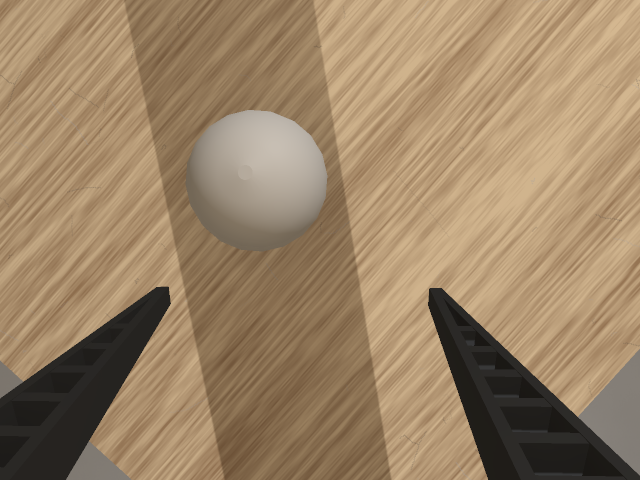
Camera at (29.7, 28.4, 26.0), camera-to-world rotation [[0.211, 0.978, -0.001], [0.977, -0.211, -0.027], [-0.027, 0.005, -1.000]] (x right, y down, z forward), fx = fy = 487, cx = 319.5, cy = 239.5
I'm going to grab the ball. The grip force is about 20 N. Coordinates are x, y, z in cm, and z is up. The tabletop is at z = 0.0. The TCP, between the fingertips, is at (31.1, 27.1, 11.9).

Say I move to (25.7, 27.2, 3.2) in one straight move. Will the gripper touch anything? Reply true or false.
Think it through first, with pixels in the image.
Path of the gripper's tip: (298, 296) to (289, 160)
Height above the table: 11.9 cm to 3.2 cm
After 7.3 cm, a finger hits the ball at (201, 194).
Answer: true
